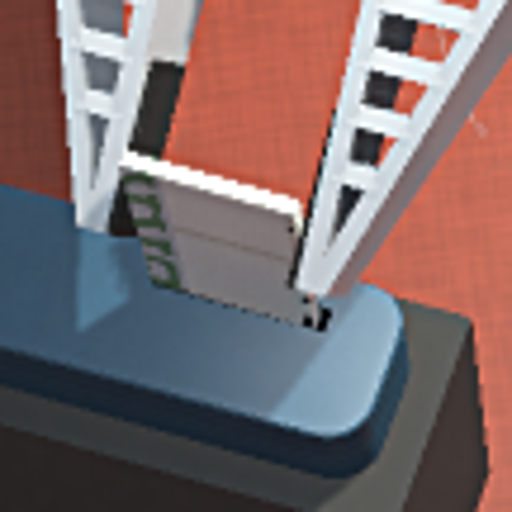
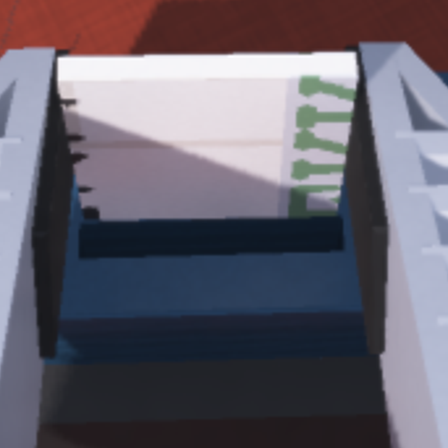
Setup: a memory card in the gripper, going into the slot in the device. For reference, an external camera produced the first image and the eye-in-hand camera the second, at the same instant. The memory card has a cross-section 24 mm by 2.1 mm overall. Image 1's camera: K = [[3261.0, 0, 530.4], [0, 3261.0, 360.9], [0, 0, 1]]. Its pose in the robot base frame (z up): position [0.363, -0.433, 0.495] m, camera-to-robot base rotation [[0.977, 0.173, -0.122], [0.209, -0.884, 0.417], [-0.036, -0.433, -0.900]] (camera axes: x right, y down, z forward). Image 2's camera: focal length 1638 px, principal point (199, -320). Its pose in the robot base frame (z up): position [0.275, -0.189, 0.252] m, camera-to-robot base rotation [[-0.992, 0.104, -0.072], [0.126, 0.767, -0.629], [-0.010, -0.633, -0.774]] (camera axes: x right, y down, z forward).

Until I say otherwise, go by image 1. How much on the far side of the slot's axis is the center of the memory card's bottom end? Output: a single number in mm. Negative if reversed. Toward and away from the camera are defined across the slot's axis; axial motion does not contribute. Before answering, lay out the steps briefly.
Image 1: lower end at (235, 299), slot at (241, 297)
Image 2: lower end at (210, 208), slot at (211, 236)
Let g be the gap along the axis, d the offset away from image 1's camera, and s the offset to the right in image 1
s ≈ -0.9 mm
In image 1 it looks -0.1 mm out along the axis: 0.47 g + 0.89 d = -0.1
In image 2 it looks 2.6 mm out along the axis: 0.35 g - 0.78 d - 0.52 s = 2.6
Solving: g = 2.7 mm, d = -1.5 mm
Final answer: -1.5

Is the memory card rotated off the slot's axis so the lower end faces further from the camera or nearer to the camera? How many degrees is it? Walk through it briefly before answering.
Lower end at (235, 299)
30 mm back along its center line: (210, 190)
If it were straight, that would be at (208, 194)
The difference has a component of 3.5 px further from the camera
At about 6.79 px/mm, that's 3.5 / 6.79 = 0.5 mm
Its top leans asin(0.5 / 30) = 1° that way, so its lower end points nearer to the camera
Final answer: 1 deg nearer
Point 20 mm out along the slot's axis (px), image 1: (224, 229)
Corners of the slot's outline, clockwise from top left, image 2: (79, 222), (342, 215), (345, 251), (78, 259)
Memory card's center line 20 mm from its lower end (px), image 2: (208, 125)
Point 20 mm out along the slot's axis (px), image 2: (210, 152)
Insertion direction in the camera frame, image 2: [0.01, 0.63, 0.77]
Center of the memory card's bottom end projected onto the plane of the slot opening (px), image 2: (210, 218)
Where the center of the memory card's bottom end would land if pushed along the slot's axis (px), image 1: (237, 308)
